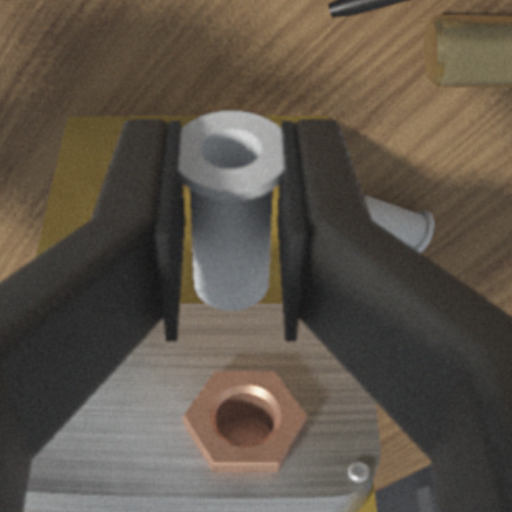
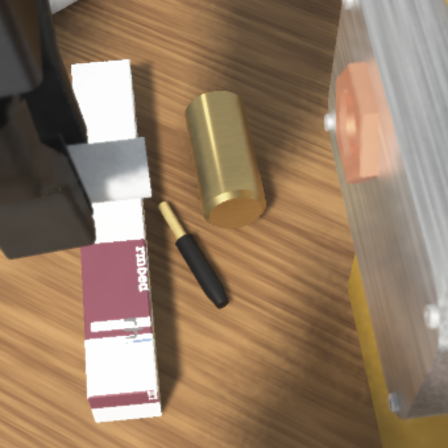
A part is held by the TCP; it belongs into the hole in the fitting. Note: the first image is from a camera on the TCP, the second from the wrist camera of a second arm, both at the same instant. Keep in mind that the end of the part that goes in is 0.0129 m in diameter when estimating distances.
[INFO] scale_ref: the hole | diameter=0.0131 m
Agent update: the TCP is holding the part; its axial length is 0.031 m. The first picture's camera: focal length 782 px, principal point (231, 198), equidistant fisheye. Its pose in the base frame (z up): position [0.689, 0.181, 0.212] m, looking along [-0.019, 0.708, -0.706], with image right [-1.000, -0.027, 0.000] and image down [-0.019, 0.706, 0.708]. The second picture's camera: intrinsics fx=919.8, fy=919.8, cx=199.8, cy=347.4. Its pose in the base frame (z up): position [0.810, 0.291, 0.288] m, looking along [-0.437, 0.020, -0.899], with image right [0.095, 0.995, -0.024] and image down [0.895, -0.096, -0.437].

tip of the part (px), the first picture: (231, 281)
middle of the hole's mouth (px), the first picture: (245, 415)
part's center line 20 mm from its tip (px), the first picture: (231, 200)
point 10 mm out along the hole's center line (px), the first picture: (246, 392)
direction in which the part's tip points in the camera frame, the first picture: [0.00, 0.71, 0.71]
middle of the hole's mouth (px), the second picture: (347, 126)
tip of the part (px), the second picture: (147, 167)
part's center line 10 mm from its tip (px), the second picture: (101, 172)
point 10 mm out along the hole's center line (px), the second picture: (301, 131)
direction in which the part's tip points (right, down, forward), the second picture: [0.99, -0.12, 0.03]
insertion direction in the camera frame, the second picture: [0.99, -0.12, 0.03]
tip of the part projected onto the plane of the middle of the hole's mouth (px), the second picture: (348, 144)
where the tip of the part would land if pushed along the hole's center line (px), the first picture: (231, 406)

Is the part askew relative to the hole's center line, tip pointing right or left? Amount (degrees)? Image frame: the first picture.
0 degrees

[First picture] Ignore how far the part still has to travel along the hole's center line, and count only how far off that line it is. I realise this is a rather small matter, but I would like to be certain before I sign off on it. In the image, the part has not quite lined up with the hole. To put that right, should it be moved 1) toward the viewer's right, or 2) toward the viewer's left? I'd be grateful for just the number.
1

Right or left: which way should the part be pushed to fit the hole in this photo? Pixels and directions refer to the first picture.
It should be pushed to the right.

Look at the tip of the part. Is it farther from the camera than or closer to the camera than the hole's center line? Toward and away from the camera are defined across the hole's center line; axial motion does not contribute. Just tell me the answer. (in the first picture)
farther
